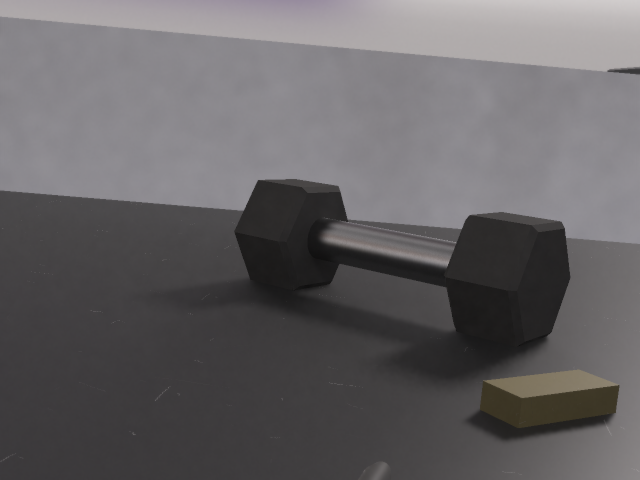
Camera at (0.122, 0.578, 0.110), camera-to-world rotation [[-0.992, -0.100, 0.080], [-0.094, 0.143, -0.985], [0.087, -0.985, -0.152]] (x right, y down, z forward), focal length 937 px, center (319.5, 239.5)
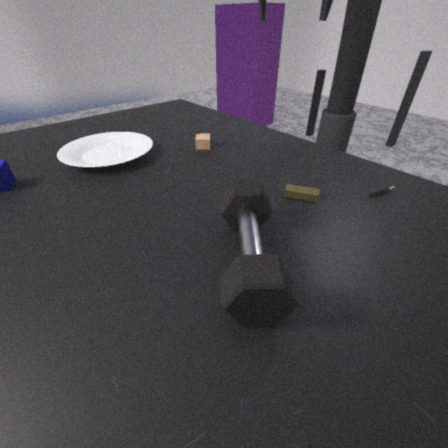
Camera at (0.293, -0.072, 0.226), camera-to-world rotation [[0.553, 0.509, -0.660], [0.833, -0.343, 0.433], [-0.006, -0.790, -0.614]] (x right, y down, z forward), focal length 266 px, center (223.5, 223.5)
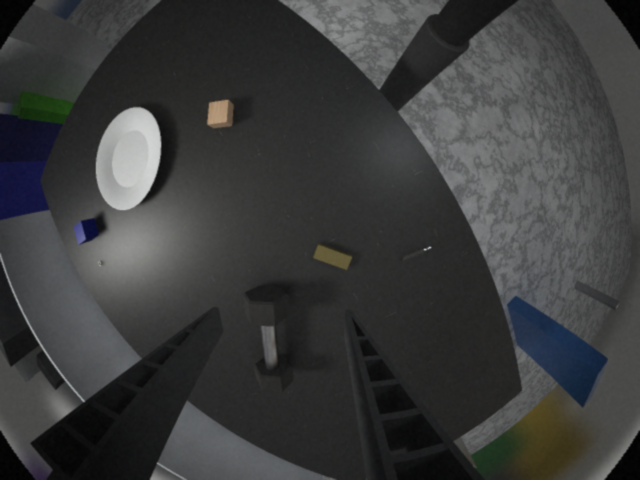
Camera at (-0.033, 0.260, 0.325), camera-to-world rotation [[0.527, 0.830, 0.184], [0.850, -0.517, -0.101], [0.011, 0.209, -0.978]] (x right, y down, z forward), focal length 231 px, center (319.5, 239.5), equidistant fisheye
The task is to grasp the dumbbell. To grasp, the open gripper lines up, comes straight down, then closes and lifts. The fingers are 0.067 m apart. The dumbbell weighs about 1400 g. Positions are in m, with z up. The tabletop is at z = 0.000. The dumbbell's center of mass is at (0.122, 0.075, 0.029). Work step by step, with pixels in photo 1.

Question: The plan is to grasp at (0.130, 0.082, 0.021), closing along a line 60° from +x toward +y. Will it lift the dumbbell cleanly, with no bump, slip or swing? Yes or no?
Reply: Open fingertips: (341, 275) and (408, 263)
Their height above the table: 0.021 m
Way in: clear.
The fingers overlap it by 0.020 m from their tips.
Width at the pads: 0.023 m
Once gripped, the pads press on it head-on.
Weight: about 1400 g
Center of mass: (392, 252), 0.003 m horizontally from the middle of where it's gripped
The pads can hold that.
Answer: Yes
